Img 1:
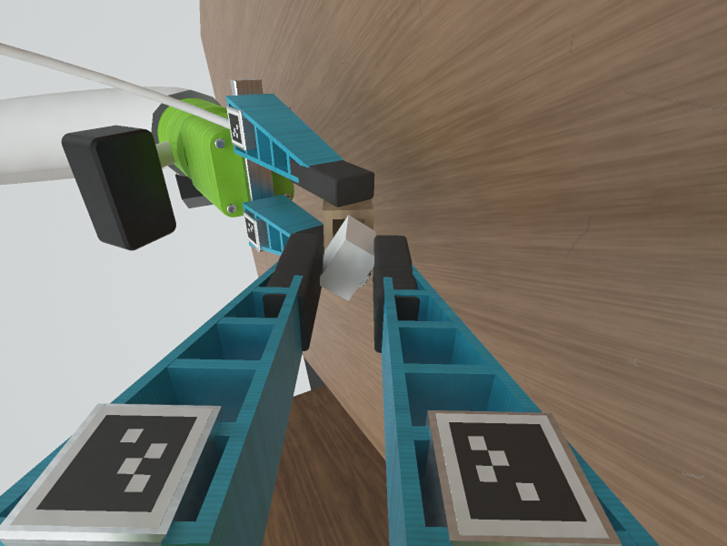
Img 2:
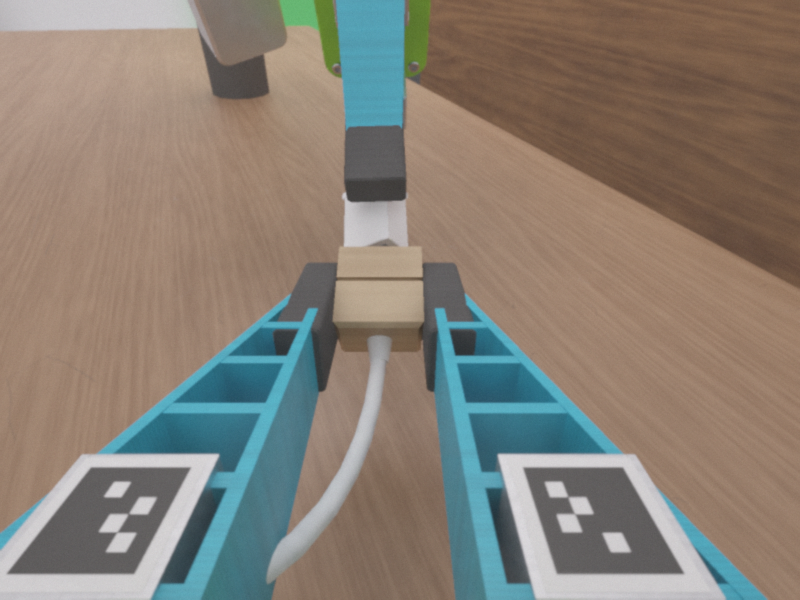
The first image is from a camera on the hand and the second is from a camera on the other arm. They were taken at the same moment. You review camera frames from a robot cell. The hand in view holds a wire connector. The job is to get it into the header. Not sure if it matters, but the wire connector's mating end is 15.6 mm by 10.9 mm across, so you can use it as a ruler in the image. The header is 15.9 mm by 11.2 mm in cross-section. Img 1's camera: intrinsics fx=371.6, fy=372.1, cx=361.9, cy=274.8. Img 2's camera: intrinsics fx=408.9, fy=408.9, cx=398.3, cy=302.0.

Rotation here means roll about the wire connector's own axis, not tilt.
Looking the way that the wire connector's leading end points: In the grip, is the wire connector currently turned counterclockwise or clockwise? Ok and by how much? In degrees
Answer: 31.7° clockwise
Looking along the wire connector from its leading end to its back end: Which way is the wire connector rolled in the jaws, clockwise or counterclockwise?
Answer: counterclockwise
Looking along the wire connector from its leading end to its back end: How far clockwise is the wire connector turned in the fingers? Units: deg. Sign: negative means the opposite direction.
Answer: -31.7
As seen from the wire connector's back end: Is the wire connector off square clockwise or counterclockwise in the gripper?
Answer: clockwise
